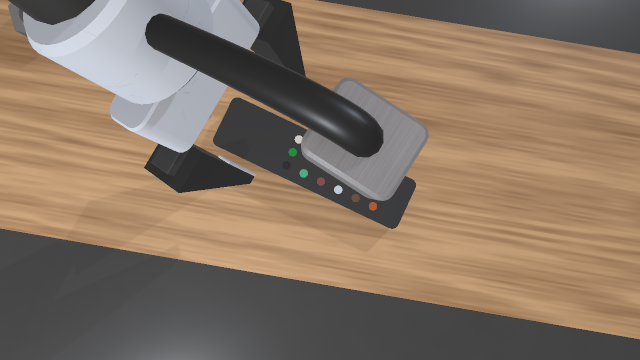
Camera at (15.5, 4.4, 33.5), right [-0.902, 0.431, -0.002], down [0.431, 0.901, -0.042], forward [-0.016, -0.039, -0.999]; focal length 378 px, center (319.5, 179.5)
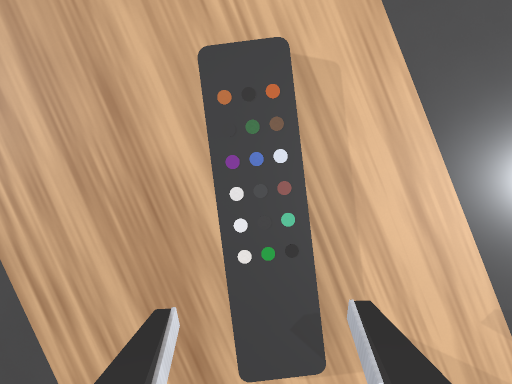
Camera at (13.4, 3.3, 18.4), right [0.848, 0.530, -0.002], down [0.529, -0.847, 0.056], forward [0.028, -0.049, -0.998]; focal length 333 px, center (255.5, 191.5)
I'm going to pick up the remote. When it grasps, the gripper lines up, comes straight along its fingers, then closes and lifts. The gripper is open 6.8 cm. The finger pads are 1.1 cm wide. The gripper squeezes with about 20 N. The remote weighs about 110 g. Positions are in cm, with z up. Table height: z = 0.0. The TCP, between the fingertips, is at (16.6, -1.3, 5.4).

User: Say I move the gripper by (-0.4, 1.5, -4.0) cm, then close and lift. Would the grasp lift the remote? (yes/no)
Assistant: yes

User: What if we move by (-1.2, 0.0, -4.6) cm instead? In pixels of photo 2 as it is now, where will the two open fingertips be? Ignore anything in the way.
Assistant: (179, 267) and (305, 262)
